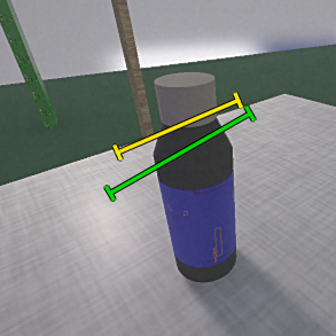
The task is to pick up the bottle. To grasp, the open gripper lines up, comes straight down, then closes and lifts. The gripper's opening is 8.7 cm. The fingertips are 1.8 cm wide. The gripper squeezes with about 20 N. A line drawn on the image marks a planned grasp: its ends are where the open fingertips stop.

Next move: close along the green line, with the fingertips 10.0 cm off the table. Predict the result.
A finger catches its edge, and pushes it aside.
